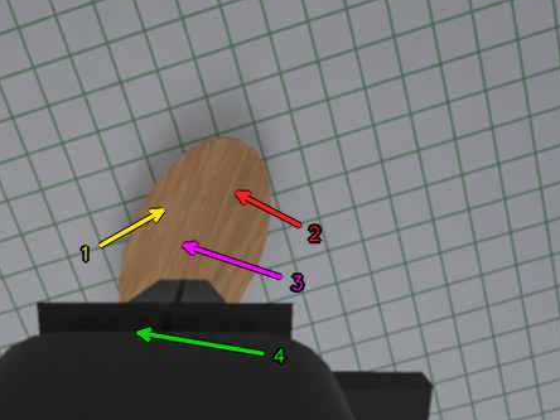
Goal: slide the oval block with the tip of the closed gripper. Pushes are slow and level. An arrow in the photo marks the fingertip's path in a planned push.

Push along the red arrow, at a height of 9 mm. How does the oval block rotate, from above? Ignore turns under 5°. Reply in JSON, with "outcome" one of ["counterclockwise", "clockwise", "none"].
{"outcome": "counterclockwise"}
